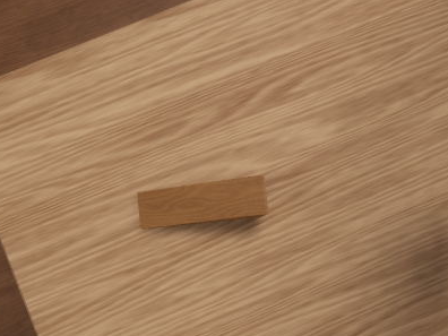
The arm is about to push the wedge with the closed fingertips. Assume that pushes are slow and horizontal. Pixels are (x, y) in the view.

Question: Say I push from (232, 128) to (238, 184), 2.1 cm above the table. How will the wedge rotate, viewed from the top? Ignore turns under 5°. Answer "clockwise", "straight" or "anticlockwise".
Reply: clockwise

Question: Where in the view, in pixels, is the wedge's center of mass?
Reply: (216, 201)

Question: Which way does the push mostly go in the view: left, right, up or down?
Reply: down
